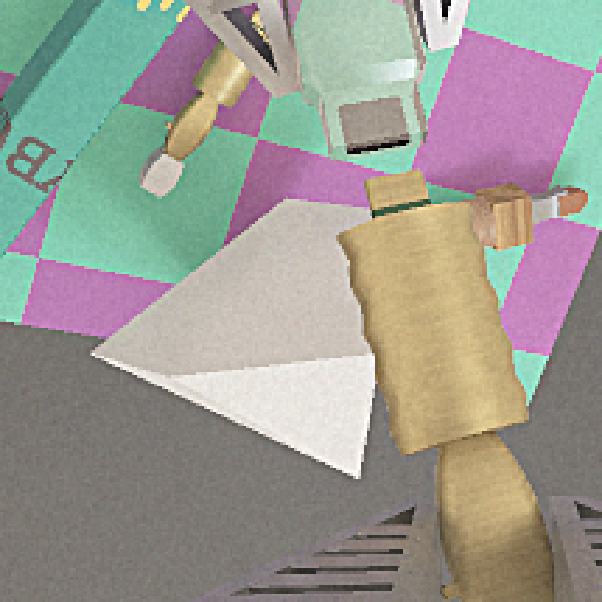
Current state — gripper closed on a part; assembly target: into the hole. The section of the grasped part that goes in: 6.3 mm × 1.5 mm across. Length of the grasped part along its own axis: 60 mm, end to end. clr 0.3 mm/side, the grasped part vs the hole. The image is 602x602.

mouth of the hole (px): (379, 147)
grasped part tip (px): (392, 176)
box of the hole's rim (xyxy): [347, 139, 410, 154]
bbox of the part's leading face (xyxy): [362, 167, 422, 184]
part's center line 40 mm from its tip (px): (501, 562)
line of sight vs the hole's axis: 72.1°
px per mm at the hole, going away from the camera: 2.9
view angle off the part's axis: 75.2°
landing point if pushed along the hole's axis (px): (381, 130)
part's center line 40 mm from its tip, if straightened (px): (481, 568)
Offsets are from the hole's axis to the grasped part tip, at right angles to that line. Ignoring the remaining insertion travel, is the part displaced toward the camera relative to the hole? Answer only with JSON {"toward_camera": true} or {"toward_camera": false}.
{"toward_camera": true}
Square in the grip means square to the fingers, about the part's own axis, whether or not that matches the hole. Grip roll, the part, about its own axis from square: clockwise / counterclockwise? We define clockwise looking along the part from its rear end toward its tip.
clockwise
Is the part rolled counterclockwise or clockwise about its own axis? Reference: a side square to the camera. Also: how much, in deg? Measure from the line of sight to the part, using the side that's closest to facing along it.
clockwise, 14.5°
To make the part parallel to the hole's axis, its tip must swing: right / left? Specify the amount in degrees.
right, 2.8°
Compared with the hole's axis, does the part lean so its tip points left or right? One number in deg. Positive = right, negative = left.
-2.8
